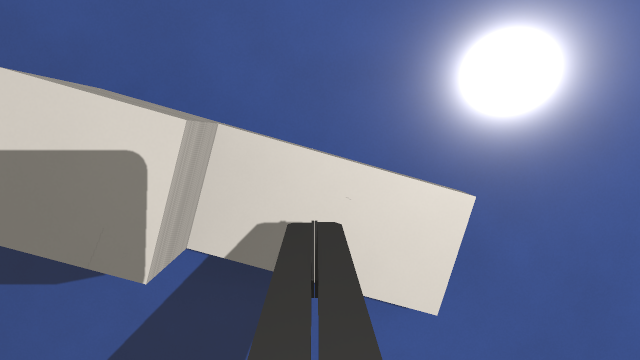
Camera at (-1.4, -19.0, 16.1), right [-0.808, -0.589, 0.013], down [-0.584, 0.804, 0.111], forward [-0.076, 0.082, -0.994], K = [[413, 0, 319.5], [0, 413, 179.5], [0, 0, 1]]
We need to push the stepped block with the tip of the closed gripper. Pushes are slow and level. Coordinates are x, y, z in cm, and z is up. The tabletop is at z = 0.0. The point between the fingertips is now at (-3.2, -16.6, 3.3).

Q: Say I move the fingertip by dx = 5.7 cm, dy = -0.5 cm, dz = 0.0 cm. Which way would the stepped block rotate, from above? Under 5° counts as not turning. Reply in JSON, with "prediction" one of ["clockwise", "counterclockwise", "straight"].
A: {"prediction": "counterclockwise"}

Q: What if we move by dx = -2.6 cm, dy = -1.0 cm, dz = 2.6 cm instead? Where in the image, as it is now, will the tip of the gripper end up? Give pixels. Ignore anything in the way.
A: (419, 279)

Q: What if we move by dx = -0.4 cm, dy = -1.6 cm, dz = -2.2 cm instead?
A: (348, 187)

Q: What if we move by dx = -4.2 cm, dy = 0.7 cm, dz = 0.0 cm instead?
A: (405, 321)

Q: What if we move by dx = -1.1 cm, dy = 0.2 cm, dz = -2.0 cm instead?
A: (335, 237)

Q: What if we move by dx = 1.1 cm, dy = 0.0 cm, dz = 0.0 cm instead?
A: (286, 210)
